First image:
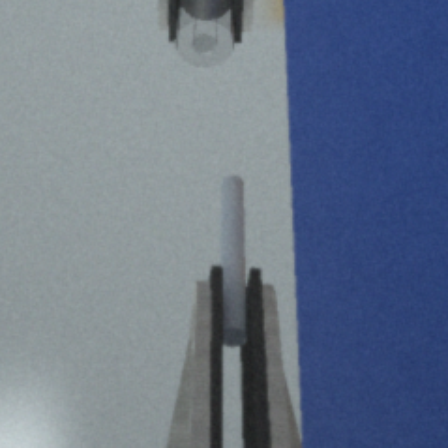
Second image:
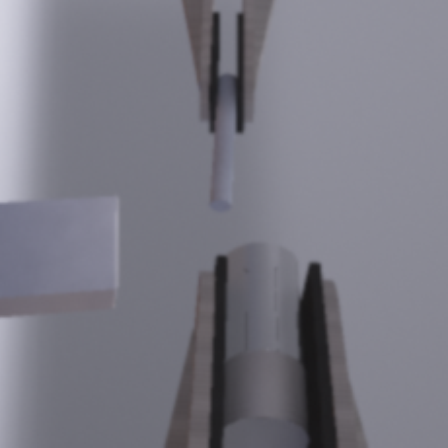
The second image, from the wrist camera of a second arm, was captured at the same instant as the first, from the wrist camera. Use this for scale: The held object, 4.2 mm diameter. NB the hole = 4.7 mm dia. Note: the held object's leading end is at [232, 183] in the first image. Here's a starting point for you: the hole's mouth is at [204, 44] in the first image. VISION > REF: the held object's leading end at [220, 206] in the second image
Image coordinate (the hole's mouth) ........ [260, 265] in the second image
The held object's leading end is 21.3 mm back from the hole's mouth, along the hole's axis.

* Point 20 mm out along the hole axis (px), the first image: [202, 116]
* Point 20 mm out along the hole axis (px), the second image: [259, 161]
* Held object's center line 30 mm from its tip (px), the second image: [227, 81]
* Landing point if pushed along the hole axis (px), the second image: [216, 317]
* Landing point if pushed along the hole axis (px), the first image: [231, 102]

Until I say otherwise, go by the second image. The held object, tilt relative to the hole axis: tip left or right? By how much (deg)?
Left, 1°

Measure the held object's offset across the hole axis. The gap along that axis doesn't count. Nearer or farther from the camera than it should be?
farther

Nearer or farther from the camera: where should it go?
nearer

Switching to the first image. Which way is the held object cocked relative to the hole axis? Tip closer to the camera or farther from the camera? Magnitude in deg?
Farther, 6°

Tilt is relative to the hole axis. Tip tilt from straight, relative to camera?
6° away from the camera.
